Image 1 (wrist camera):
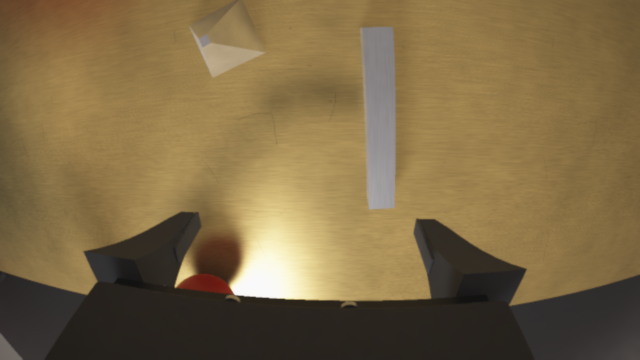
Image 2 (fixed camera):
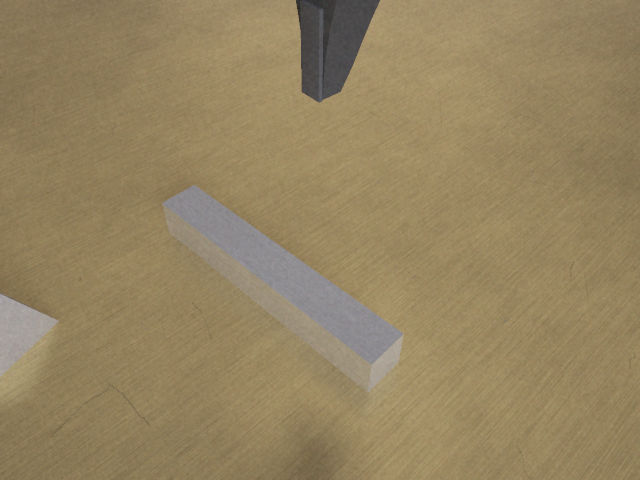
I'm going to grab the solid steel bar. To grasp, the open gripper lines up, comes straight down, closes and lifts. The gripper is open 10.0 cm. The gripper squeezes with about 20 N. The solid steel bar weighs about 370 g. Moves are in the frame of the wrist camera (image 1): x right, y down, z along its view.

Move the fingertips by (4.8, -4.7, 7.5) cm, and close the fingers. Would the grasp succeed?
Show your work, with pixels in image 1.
Open fingertips: (307, 138) and (448, 143)
Their height above the table: 1.5 cm
Way in: clear.
The fingers overlap it by 0.4 cm from their tips.
Width at the pads: 1.9 cm
Once gripped, the pads press on it about 5° from head-on.
Weight: about 370 g
Center of mass: (379, 121), 1.2 cm horizontally from the middle of where it's gripped
The pads can hold that.
Answer: Yes
